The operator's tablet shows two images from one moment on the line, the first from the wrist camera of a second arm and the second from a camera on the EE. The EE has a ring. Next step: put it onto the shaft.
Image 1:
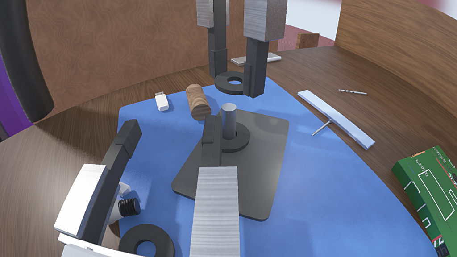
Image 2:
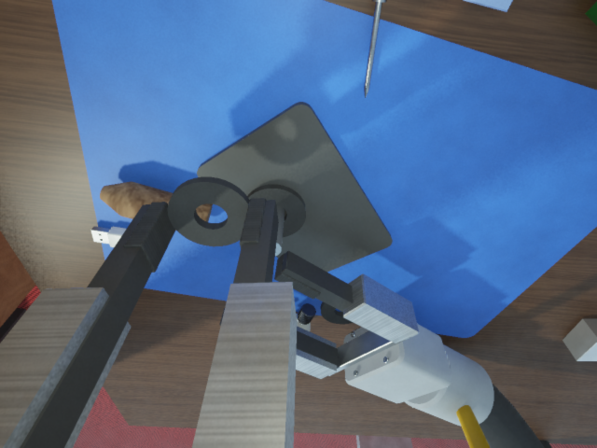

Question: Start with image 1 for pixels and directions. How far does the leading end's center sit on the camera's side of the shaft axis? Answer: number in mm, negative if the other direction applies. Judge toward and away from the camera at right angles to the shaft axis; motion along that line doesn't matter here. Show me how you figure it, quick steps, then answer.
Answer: Image 1: leading end at (234, 84), shaft at (228, 106)
Image 2: leading end at (212, 211), shaft at (270, 249)
Let g be the gap along the axis, d the offset away from image 1's camera, and s the offset to the right in image 1
s ≈ 5.1 mm
In image 1 it looks 24.0 mm out along the axis: 0.83 g + 0.56 d - 0.01 s = 24.0
In image 2 it looks -32.7 mm across the axis (right is positive): -0.87 d + 0.5 s = -32.7
Solving: g = 1.6 mm, d = 40.5 mm
So: -40.5
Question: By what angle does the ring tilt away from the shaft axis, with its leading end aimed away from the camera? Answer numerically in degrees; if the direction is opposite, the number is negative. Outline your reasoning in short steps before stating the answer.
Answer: If it were straight, the ring would be seen about 62° from end-on
It's seen about 60° from end-on
Its back end leans 62 - 60 = 2° toward the camera, so its leading end points away from the camera
So: 2
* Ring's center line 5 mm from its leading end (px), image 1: (234, 80)
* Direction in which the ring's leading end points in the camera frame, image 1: [-0.05, 0.73, 0.68]
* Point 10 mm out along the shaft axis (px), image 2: (268, 261)
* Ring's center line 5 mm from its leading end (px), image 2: (210, 216)
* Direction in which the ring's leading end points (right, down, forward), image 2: [-0.06, -0.63, 0.77]
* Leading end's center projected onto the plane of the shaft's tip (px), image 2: (213, 209)
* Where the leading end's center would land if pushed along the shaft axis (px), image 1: (234, 85)
